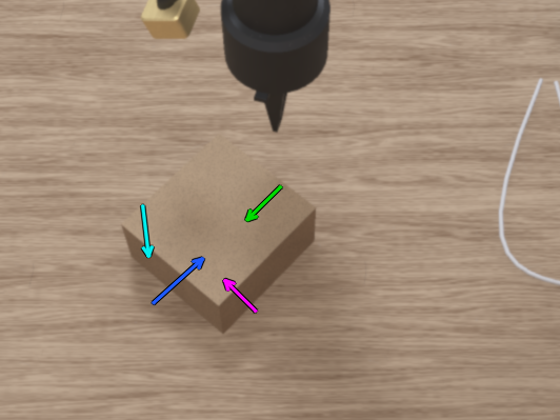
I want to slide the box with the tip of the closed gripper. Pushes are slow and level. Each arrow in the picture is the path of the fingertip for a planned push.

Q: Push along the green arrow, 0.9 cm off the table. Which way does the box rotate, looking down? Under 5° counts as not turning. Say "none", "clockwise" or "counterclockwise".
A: none
